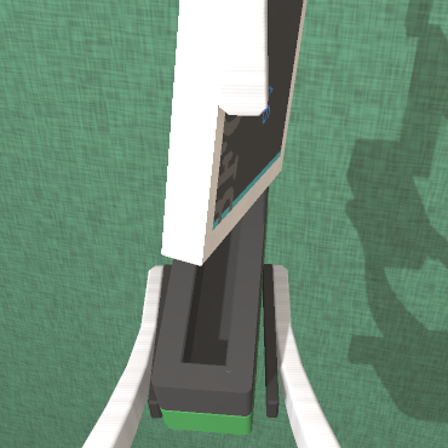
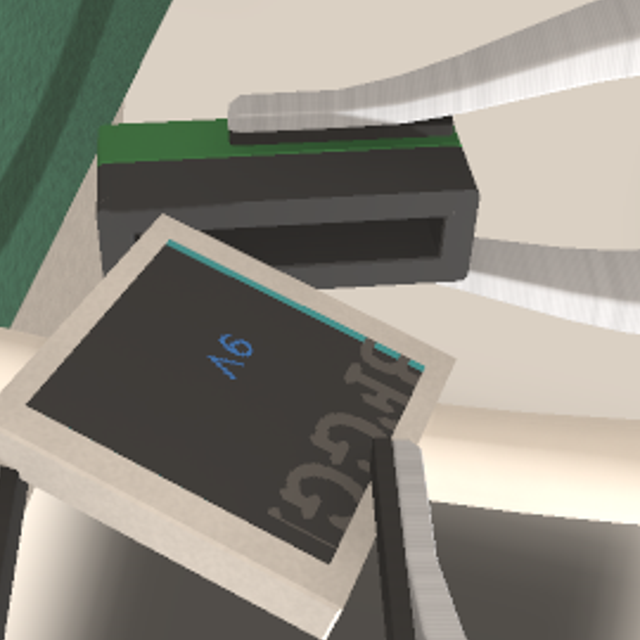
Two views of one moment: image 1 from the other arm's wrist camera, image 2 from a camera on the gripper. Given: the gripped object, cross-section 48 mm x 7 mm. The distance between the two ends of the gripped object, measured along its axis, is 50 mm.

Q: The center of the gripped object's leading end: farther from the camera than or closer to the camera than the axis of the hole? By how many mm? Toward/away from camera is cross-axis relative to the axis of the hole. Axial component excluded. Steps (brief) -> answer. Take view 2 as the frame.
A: View 2: leading end at (301, 300), hole at (289, 246)
View 1: leading end at (231, 207), hole at (217, 254)
Let g be the gap along the axis, d the offset away from view 2's camera, and s the offset to the right in view 2
s ≈ 0.5 mm
In view 2 it looks 8.0 mm out along the axis: 0.64 g + 0.77 d = 8.0
In view 1 it looks 3.4 mm across the axis (right is positive): -1.0 d - 0.03 s = 3.4
Solving: g = 16.6 mm, d = -3.4 mm
Answer: 3.4 mm closer
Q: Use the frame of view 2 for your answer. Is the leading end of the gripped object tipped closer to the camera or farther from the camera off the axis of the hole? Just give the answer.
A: farther
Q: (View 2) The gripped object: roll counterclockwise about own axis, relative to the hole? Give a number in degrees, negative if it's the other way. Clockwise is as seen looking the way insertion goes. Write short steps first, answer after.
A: Across its leading end, its midline runs from (161, 230) to (446, 371)
Matched to the hole, that would run from (158, 263) to (456, 339)
So it's rolled about 15° clockwise
Answer: -15
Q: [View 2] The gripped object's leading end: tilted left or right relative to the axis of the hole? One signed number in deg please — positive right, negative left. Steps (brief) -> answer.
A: Leading end at (301, 300)
30 mm back along its center line: (218, 426)
If it were straight, that would be at (327, 453)
The difference has a component of 103.5 px left
At about 7.73 px/mm, that's 103.5 / 7.73 = 13.4 mm
Its tail end leans asin(13.4 / 30) = 27° that way, so its leading end points right
Answer: 27
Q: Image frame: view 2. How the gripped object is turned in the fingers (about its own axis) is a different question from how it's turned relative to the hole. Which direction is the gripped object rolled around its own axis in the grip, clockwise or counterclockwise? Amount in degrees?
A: 16° clockwise
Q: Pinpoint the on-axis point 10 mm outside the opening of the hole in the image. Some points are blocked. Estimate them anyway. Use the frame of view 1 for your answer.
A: (215, 226)
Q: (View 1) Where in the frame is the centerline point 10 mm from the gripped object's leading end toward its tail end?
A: (237, 158)
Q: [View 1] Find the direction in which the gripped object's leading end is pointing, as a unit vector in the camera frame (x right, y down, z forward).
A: [-0.12, 0.91, 0.40]
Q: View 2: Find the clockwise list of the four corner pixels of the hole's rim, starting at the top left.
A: (132, 235), (444, 218), (438, 258), (136, 275)
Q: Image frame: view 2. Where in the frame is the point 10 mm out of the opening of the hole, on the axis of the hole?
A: (296, 287)
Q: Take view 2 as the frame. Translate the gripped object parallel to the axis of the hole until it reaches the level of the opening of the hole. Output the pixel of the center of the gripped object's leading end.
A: (289, 230)
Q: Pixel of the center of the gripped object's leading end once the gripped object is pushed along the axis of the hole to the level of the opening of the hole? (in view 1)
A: (233, 254)
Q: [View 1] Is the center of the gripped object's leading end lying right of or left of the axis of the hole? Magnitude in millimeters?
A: 3.4 mm right
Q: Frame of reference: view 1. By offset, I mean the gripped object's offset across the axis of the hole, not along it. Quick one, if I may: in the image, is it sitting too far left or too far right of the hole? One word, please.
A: right
